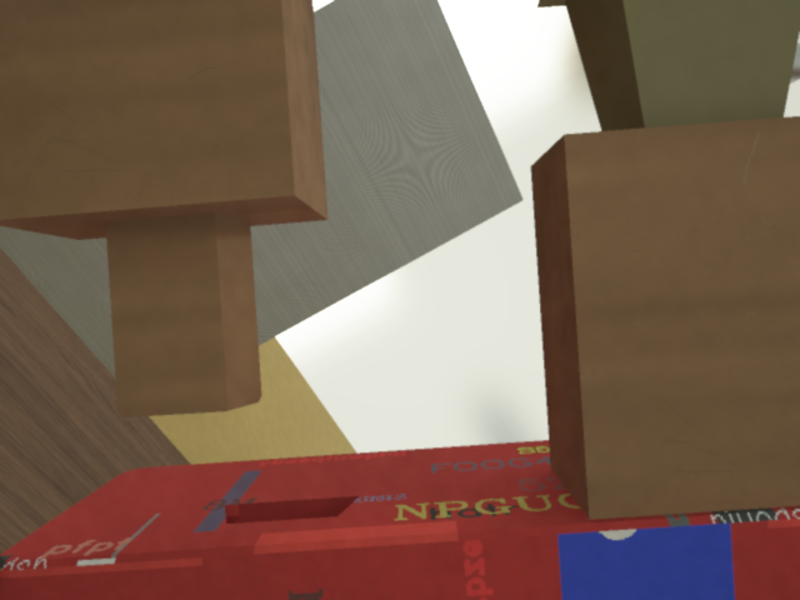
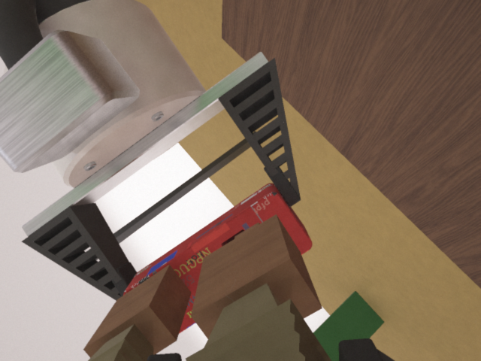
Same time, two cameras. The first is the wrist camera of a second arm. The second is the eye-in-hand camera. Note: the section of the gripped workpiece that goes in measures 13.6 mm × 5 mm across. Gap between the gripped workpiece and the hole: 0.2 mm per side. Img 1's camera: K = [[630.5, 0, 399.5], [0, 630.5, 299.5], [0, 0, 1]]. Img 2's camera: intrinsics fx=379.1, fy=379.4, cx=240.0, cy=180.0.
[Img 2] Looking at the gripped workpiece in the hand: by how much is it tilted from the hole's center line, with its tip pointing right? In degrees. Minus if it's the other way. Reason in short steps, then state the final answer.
Tip at [250, 234]
50 mm back along its center line: [256, 310]
If it were straight, that would be at [251, 303]
The difference has a component of 4.9 px right
At about 4.22 px/mm, that's 4.9 / 4.22 = 1.2 mm
Its back end leans asin(1.2 / 50) = 1° that way, so its tip points left
Answer: -1
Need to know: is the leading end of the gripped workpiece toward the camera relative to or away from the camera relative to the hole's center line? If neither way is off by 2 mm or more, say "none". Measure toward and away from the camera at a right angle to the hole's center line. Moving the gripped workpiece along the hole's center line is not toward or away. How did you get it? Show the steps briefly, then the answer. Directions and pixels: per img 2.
Img 2: tip at [250, 234], hole at [235, 241]
Img 1: tip at [184, 410], hole at [287, 509]
Let g be the gap along the axis, d the offset away from img 2's camera, and s the offset to the right in img 2
s ≈ 5.4 mm
In img 2 it looks -3.1 mm out along the axis: 0.34 g + 0.94 d - 0.05 s = -3.1
In img 1 it looks 10.2 mm out along the axis: 0.95 g + 0.21 d + 0.25 s = 10.2
Solving: g = 10.8 mm, d = -6.9 mm
Answer: Toward
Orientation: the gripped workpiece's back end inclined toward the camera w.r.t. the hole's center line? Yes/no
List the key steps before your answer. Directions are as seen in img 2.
Tip at [250, 234]
50 mm back along its center line: [256, 310]
If it were straight, that would be at [251, 303]
The difference has a component of 6.9 px away from the camera
At about 3.89 px/mm, that's 6.9 / 3.89 = 1.8 mm
Its back end leans asin(1.8 / 50) = 2° that way, so its tip points toward the camera
Answer: No
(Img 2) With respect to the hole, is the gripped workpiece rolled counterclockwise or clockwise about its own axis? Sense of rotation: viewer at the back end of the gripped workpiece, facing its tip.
Clockwise
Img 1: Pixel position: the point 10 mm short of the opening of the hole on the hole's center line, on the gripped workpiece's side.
[279, 409]
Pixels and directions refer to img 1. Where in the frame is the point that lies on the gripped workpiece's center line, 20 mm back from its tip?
[170, 199]
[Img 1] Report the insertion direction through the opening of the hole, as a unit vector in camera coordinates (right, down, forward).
[0.07, 1.00, 0.03]
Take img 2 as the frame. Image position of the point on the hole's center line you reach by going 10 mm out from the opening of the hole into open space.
[235, 251]
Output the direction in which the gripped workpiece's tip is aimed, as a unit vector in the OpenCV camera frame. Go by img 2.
[0.00, -0.22, 0.98]
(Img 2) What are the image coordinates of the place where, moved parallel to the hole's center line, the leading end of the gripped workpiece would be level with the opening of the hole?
[250, 225]
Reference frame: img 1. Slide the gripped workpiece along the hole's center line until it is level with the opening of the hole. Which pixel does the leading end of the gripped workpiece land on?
[193, 524]
